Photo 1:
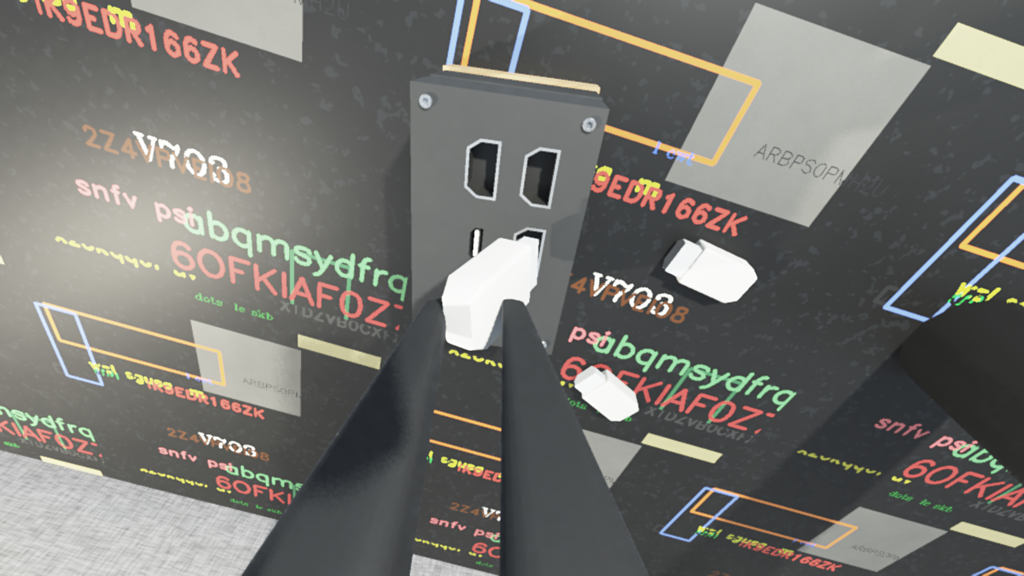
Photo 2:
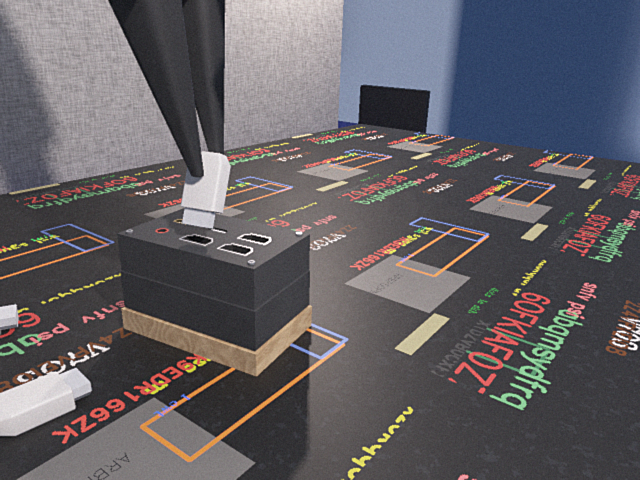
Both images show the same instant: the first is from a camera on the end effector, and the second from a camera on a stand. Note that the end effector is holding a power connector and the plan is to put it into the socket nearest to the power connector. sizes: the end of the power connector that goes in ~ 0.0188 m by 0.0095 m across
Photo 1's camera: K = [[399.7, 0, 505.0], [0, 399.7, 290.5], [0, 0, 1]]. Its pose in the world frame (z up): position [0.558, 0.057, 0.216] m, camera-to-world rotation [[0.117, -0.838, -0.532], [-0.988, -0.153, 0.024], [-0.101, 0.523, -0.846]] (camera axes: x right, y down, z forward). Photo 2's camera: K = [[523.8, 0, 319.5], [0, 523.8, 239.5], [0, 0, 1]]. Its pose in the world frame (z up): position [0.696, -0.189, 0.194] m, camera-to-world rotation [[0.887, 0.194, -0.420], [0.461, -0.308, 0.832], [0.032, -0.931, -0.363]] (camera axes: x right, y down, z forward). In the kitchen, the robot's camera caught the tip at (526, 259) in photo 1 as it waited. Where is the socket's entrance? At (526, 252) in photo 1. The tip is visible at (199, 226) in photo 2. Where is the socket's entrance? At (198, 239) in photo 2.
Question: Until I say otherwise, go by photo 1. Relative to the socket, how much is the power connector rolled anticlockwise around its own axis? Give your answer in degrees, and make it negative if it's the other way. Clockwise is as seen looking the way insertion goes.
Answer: 6.8

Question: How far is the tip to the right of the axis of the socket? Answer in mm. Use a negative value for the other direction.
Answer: 0.2

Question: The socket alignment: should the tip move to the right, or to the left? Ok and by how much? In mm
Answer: 0.2 mm left

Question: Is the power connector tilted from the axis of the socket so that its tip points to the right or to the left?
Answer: right

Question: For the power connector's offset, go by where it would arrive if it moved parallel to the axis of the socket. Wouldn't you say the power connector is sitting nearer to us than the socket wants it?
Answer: Yes

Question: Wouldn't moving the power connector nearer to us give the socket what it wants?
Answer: No

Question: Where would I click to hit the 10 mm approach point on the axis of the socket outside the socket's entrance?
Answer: (525, 264)

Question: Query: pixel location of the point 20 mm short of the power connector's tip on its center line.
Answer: (501, 282)

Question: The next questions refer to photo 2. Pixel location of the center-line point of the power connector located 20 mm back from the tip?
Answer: (204, 195)

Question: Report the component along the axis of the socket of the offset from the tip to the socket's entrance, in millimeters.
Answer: 9.2

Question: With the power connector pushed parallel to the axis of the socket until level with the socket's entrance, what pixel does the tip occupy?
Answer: (199, 239)

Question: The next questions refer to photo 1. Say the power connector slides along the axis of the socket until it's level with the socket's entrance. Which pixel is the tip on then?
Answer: (527, 249)
